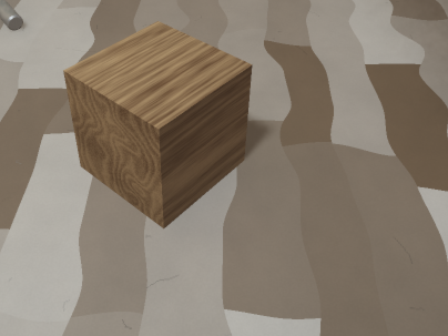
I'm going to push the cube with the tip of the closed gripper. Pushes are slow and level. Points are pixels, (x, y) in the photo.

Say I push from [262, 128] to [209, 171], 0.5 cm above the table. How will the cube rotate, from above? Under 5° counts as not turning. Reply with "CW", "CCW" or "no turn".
CW
